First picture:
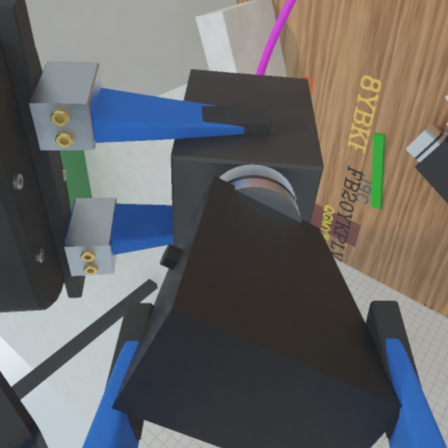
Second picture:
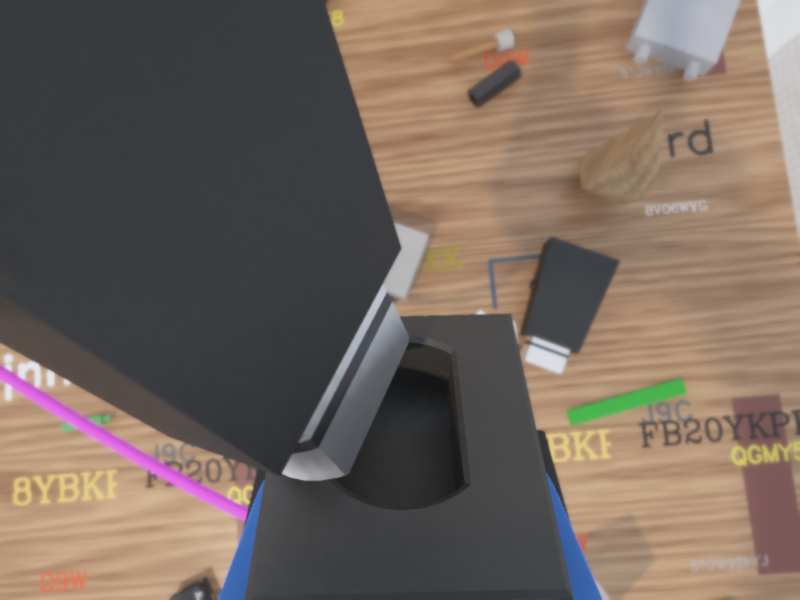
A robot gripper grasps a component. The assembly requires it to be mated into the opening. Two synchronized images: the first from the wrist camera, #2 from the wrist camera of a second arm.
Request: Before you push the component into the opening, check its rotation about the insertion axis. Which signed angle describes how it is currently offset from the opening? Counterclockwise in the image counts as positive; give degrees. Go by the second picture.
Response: -24.4°
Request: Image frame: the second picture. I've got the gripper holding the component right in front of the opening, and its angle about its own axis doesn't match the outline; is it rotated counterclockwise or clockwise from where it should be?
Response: It's rotated 24.4° clockwise from where it should be.
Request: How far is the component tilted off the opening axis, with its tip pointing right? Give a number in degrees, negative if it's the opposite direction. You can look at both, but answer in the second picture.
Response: 16.6
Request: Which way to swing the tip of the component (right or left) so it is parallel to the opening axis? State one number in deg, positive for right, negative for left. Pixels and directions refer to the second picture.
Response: -16.6
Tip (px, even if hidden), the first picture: (251, 204)
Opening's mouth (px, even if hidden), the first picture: (251, 211)
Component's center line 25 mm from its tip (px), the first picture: (253, 243)
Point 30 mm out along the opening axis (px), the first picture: (250, 279)
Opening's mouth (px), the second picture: (402, 411)
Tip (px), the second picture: (338, 393)
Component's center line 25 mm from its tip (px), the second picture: (259, 291)
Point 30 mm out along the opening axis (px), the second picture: (399, 289)
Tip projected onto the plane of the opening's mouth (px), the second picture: (342, 416)
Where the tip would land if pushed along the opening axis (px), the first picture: (252, 190)
